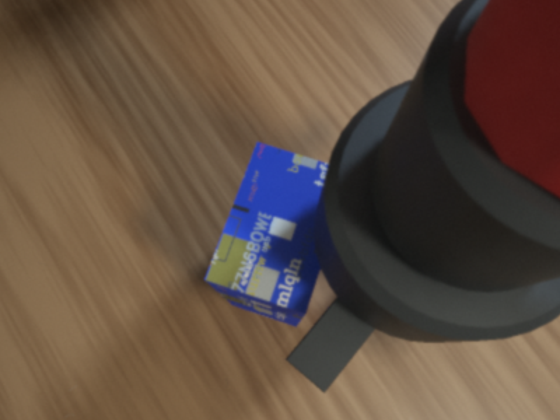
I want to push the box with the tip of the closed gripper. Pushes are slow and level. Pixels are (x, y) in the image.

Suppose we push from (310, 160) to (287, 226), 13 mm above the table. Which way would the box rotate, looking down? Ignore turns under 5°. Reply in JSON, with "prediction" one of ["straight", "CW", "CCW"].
{"prediction": "straight"}
